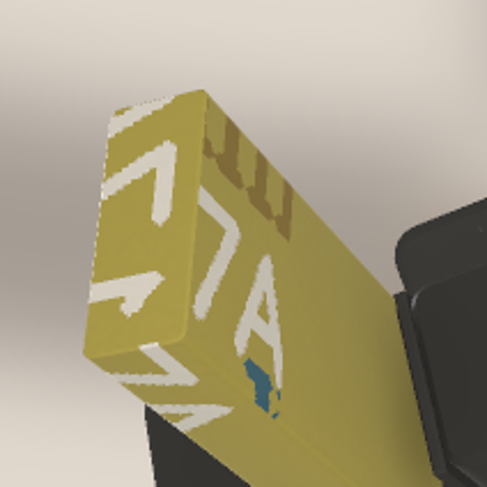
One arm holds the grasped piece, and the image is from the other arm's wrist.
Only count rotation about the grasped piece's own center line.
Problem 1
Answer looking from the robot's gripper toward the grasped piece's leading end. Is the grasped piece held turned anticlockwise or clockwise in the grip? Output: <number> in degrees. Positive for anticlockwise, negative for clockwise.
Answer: 11
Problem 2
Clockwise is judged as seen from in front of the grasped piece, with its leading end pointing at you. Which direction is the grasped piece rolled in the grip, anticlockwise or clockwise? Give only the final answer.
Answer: Clockwise
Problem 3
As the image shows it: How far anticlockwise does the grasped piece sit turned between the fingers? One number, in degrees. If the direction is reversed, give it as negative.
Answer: -11
